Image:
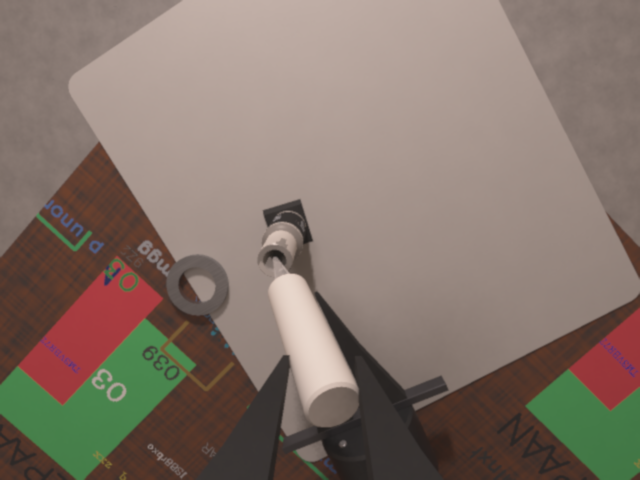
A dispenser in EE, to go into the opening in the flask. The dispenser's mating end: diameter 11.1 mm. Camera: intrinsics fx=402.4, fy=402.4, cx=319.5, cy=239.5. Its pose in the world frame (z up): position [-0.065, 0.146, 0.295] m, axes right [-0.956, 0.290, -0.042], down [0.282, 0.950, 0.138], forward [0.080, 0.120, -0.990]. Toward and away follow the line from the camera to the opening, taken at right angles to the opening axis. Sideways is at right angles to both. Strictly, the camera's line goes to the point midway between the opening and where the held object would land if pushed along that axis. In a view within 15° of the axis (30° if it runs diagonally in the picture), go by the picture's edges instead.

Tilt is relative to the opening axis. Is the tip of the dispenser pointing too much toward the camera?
Yes
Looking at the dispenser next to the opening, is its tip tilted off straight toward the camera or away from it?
Its tip is tilted off toward the camera.
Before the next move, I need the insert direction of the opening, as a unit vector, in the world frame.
[0.00, -0.10, -0.99]
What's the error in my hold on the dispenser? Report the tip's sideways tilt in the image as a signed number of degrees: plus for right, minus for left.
-20.2°
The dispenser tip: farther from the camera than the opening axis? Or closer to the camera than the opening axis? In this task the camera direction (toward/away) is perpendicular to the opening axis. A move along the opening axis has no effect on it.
Closer
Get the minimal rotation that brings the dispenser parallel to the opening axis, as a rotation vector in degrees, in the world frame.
[16, 13, -1]
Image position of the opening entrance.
[274, 260]
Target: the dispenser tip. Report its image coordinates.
[275, 258]
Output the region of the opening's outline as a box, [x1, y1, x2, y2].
[263, 249, 286, 272]
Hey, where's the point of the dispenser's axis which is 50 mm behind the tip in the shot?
[296, 313]
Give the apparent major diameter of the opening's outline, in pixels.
24 px
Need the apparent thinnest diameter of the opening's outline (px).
22 px
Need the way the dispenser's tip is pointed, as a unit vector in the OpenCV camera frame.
[-0.28, -0.42, 0.87]
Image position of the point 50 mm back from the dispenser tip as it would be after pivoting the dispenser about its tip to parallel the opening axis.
[260, 293]
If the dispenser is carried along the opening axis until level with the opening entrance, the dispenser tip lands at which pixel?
[275, 257]
